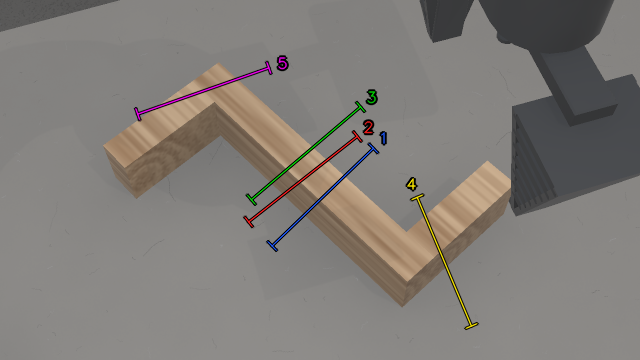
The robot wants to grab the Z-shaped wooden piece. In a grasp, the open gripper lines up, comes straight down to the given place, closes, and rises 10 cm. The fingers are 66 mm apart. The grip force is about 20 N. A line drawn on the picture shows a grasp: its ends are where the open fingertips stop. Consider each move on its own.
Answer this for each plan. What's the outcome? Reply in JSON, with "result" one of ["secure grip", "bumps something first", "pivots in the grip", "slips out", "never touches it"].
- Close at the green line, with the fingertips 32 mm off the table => {"result": "never touches it"}
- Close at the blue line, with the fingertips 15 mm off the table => {"result": "secure grip"}
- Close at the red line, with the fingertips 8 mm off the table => {"result": "secure grip"}
